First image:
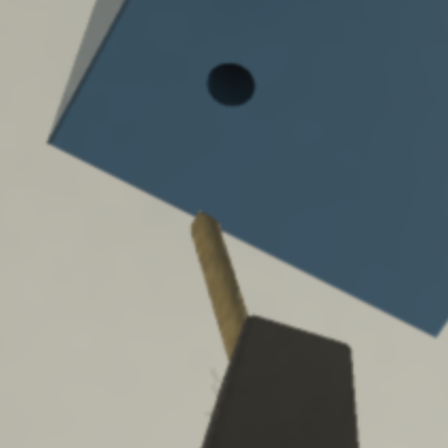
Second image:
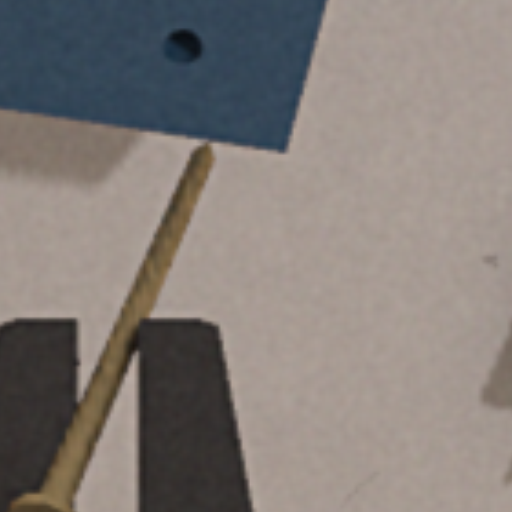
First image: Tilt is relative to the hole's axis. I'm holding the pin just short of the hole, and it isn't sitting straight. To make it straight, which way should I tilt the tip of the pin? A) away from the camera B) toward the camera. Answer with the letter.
B
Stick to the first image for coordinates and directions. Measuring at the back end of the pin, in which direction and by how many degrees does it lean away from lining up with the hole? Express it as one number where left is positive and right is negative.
-11°
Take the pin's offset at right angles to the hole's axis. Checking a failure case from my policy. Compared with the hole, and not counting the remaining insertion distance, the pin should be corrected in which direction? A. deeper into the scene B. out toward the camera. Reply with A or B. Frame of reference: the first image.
B
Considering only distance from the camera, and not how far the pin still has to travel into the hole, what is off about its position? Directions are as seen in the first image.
It is too far from the camera
